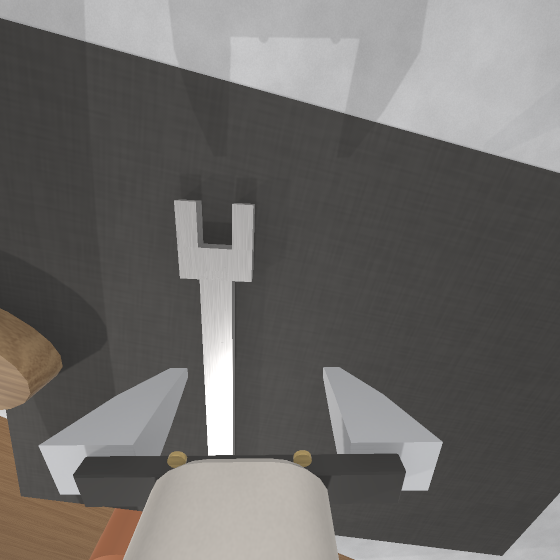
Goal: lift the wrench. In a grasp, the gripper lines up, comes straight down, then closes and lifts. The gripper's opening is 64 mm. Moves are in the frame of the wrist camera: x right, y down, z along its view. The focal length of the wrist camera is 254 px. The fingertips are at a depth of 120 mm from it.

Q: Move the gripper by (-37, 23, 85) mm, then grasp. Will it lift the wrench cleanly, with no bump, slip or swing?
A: Yes
